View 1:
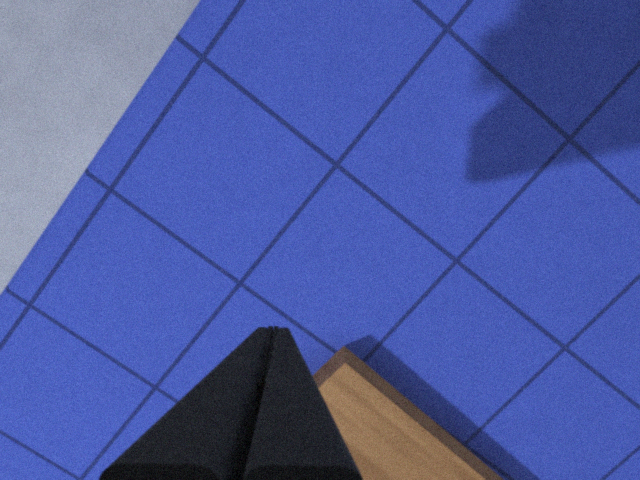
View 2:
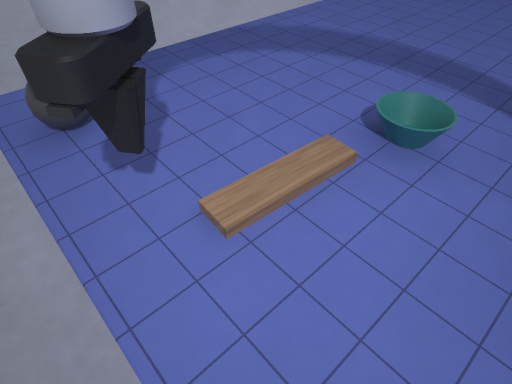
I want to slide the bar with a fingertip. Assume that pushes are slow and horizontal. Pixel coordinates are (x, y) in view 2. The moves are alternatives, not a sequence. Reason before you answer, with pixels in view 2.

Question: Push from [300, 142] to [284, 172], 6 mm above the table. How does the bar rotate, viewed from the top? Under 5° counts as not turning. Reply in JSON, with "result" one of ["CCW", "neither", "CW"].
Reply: Center of mass: [284, 179]
Looking along the push, its line passes 3 mm right of the center of mass.
The fingertip meets that side 60° from head-on, so it slides along it, and the force ends up left of the center of mass.
That turns it clockwise.
Answer: {"result": "CW"}

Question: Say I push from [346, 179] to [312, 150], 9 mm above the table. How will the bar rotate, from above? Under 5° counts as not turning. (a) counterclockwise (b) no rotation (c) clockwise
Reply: Center of mass: [284, 179]
Looking along the push, its line passes 52 mm right of the center of mass.
Pushing on the right turns it counterclockwise.
Answer: a
